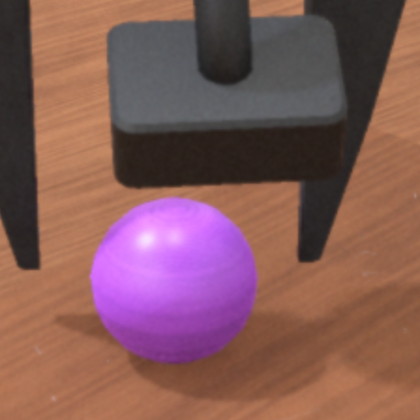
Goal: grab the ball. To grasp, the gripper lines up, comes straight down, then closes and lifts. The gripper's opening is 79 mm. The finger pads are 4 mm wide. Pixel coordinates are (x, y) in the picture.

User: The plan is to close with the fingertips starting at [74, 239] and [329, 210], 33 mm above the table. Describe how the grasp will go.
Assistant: It slips out as the fingers close.
